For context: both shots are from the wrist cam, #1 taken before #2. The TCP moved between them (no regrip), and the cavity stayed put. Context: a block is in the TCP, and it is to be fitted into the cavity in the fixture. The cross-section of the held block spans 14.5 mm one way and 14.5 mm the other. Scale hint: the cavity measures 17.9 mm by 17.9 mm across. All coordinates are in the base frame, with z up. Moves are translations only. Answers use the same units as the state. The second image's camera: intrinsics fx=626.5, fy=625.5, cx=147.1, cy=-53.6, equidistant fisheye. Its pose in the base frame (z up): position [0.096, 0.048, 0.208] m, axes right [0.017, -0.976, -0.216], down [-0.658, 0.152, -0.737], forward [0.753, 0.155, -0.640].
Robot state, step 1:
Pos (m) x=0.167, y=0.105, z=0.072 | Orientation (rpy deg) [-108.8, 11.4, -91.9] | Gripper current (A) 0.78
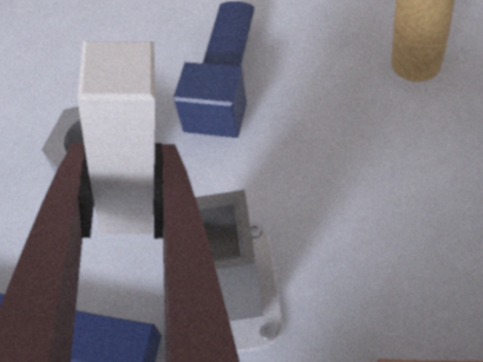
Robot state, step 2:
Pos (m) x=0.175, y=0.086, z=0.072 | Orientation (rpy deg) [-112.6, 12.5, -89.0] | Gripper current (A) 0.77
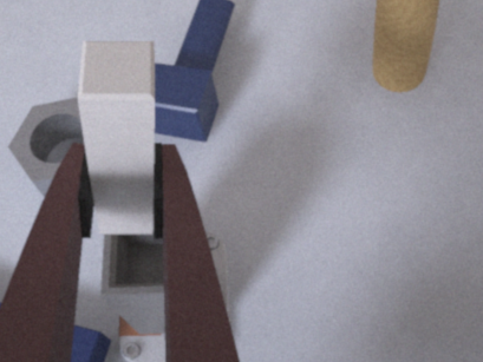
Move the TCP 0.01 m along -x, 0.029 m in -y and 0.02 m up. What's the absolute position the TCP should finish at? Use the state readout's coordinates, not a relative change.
x=0.165, y=0.057, z=0.092
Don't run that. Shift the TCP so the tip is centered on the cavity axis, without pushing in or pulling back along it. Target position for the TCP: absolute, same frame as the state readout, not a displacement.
x=0.169, y=0.085, z=0.072
